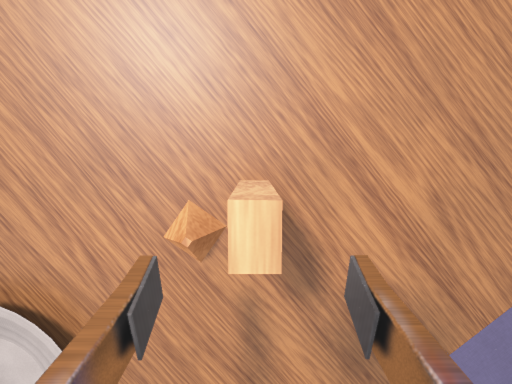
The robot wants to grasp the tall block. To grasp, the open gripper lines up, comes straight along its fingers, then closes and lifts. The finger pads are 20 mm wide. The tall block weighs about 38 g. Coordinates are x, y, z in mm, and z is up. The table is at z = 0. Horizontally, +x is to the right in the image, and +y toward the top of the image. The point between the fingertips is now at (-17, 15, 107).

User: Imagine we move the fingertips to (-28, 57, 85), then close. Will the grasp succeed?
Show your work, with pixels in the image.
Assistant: Open fingertips: (147, 168) and (310, 167)
Their height above the table: 85 mm
Way in: clear.
The fingers overlap it by 30 mm from their tips.
Width at the pads: 22 mm
Once gripped, the pads press on it head-on.
Weight: about 38 g
Center of mass: (254, 213)
The pads can hold that.
Answer: Yes.
